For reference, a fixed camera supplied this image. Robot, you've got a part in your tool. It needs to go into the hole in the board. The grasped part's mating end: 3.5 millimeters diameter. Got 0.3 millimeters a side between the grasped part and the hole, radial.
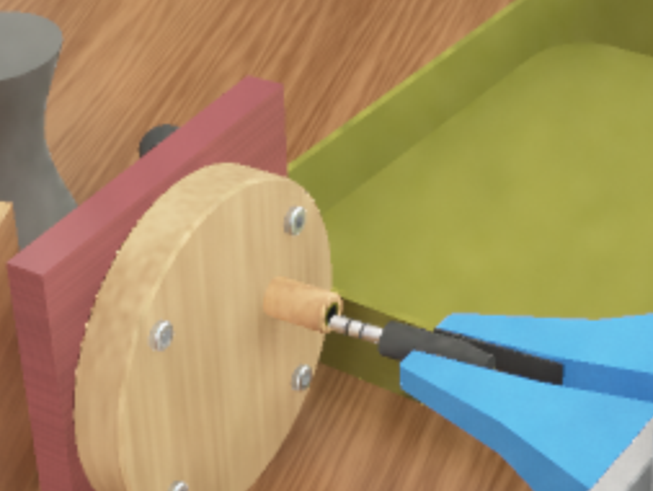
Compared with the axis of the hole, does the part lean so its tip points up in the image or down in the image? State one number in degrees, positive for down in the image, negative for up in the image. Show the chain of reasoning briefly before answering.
Tip at (332, 322)
30 mm back along its center line: (454, 357)
If it were straight, that would be at (454, 362)
The difference has a component of 4.2 px up in the image
At about 4.79 px/mm, that's 4.2 / 4.79 = 0.9 mm
Its tail end leans asin(0.9 / 30) = 2° that way, so its tip points down in the image
=> 2

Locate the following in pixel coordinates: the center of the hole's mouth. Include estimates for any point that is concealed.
(331, 314)

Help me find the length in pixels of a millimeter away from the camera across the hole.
2.1

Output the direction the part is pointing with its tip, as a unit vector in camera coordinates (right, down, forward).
[-0.74, -0.30, 0.60]

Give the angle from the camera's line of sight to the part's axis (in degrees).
62°

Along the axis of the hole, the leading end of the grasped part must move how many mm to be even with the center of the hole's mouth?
1.9 mm

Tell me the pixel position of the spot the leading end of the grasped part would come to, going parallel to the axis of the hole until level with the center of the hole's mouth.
(325, 319)

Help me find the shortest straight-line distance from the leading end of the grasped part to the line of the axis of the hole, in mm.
2.6 mm
